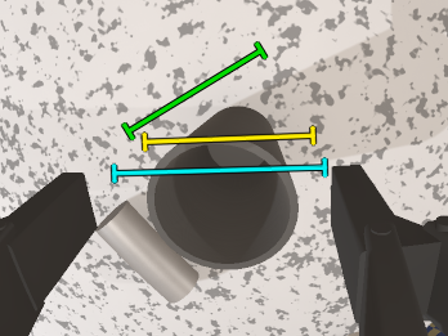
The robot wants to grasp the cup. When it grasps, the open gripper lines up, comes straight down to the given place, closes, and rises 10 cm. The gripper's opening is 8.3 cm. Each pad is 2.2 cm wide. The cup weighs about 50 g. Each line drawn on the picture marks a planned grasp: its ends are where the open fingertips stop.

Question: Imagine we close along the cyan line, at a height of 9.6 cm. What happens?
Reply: The fingers miss it, and close on air.
